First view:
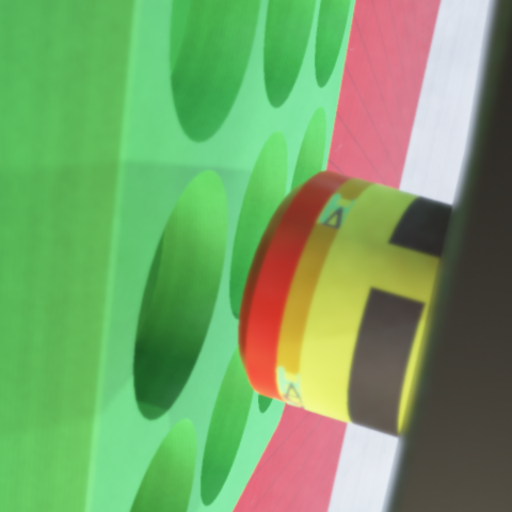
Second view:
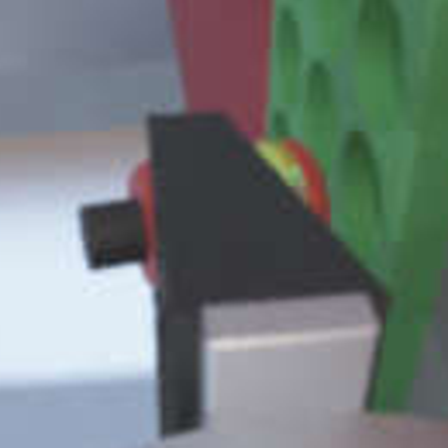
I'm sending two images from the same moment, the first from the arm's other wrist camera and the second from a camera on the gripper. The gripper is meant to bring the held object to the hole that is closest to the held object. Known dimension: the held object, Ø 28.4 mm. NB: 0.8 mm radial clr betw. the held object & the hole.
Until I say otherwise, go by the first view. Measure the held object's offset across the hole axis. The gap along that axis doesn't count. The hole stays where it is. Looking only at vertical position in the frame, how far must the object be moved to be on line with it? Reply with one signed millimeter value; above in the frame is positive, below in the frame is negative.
-4.5 mm
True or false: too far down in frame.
False
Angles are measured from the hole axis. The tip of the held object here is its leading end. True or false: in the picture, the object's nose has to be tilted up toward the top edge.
False
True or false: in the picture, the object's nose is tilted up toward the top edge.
True
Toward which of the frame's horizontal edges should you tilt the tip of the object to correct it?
Toward the bottom edge
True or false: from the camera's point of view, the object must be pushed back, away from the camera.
False
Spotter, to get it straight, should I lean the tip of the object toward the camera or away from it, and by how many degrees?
Toward the camera, 8.8°
